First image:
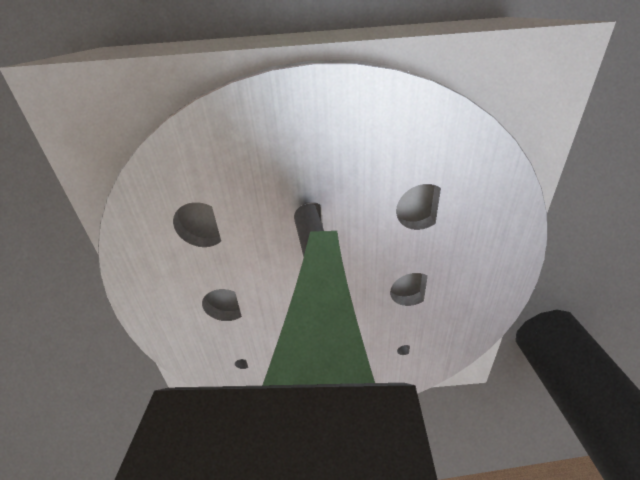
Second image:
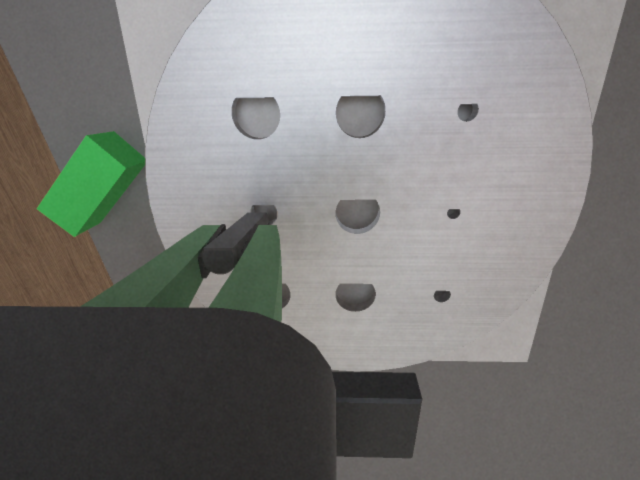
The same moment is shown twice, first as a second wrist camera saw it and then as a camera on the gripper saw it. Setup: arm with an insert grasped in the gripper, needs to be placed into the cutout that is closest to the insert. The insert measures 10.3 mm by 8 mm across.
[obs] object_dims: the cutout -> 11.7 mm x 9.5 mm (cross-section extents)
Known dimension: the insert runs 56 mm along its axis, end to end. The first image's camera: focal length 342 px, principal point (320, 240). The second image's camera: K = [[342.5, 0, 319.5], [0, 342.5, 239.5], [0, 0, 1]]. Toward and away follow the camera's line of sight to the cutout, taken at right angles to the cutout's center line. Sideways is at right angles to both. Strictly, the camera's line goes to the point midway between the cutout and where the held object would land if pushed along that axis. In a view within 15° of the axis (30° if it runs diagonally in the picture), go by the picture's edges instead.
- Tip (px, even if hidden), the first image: (307, 215)
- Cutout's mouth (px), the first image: (311, 216)
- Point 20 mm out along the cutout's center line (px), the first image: (313, 247)
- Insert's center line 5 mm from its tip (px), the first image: (309, 222)
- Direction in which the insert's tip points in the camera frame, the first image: [-0.19, -0.56, 0.81]
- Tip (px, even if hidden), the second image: (257, 218)
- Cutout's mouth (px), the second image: (264, 213)
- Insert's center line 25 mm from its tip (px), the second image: (244, 232)
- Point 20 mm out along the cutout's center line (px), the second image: (254, 229)
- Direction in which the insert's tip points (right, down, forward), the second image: [0.02, -0.26, 0.97]
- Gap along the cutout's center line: 3.1 mm
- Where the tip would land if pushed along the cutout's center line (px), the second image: (258, 216)
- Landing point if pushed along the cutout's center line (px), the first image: (307, 211)

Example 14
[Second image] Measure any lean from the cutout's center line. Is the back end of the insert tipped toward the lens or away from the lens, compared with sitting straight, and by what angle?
Toward the lens, 6.9°

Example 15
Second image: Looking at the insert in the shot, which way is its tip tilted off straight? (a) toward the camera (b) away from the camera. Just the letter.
b

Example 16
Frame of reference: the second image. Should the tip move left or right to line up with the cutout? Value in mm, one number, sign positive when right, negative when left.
1.2

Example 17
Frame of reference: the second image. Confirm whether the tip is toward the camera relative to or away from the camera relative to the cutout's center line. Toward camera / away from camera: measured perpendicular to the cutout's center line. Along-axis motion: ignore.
Away

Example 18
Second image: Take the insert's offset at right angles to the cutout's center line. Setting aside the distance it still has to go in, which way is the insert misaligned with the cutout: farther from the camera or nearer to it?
Farther
